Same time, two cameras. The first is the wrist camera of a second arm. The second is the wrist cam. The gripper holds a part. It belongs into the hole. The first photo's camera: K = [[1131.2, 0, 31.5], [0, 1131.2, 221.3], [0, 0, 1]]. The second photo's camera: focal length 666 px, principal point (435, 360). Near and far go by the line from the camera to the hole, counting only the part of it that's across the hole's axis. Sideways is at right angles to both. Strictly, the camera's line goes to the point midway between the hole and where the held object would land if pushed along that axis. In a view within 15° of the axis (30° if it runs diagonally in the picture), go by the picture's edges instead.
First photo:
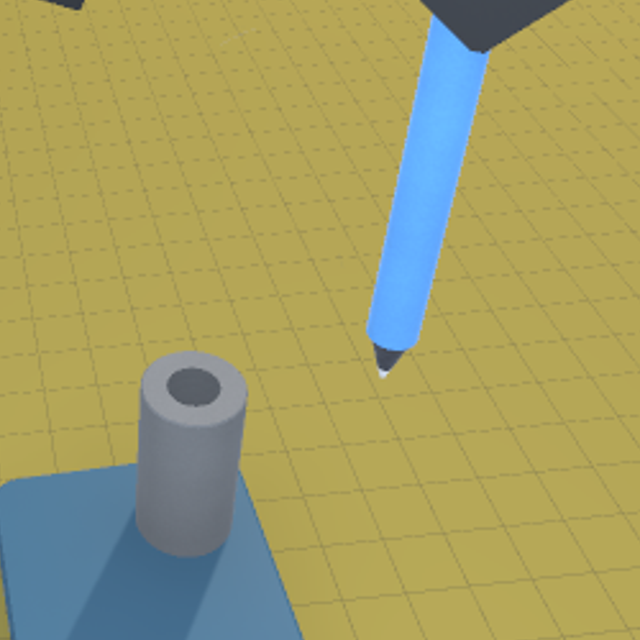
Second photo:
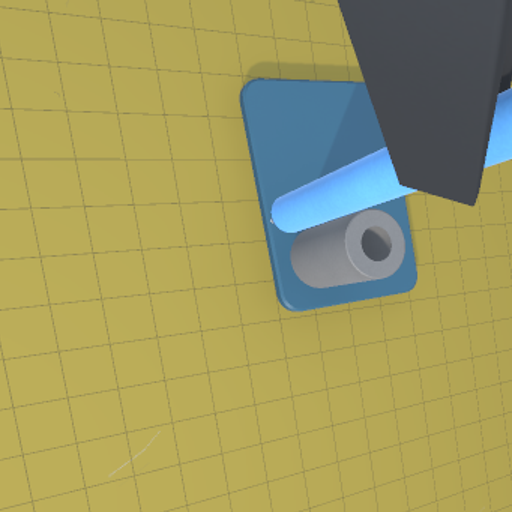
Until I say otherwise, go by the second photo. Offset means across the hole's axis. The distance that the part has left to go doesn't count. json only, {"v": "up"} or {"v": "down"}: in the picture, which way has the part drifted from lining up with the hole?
{"v": "up"}
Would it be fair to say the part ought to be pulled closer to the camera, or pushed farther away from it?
pushed
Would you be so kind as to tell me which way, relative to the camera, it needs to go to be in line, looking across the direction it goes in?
Away from the camera
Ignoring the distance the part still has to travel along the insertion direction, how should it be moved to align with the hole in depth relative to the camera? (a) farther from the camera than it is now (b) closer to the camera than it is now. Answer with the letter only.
a
